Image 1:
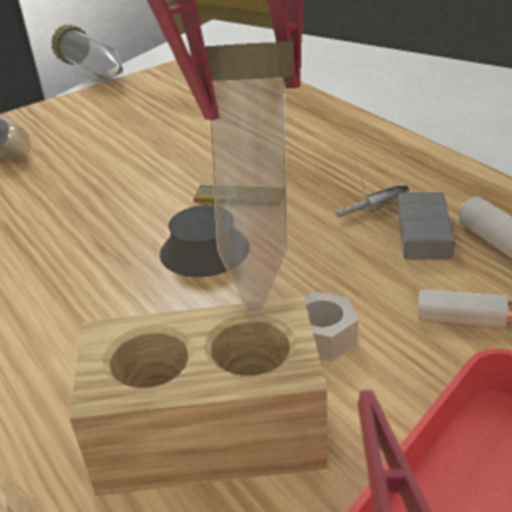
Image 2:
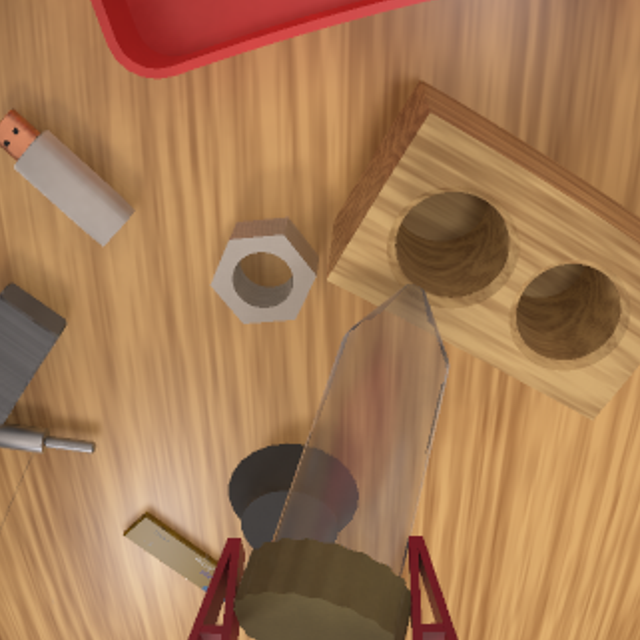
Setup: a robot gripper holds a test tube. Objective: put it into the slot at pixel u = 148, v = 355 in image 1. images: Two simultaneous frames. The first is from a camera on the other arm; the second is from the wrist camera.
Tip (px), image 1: (254, 308)
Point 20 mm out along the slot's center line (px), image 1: (138, 309)
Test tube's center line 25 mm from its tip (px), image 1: (251, 238)
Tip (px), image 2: (413, 293)
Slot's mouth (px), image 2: (570, 317)
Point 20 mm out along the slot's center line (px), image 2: (588, 358)
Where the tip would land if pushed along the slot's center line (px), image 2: (412, 285)
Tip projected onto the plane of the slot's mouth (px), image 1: (255, 317)

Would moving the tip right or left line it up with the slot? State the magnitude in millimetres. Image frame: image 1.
Left, 38 mm

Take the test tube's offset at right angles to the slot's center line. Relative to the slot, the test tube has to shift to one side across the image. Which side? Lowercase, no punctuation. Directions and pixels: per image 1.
left

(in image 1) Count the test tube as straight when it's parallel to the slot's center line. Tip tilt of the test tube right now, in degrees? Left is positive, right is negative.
+4°

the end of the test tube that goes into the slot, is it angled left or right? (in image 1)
left

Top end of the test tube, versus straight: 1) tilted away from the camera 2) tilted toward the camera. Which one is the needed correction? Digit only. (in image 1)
2

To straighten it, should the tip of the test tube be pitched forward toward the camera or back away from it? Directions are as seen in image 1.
The tip should be pitched back away from the camera.

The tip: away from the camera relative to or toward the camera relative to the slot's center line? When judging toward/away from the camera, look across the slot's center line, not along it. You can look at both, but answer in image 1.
Away

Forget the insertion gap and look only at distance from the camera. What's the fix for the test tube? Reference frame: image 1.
Move it toward the camera.

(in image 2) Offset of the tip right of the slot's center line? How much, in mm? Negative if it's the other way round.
-35

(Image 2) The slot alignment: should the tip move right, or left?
Right
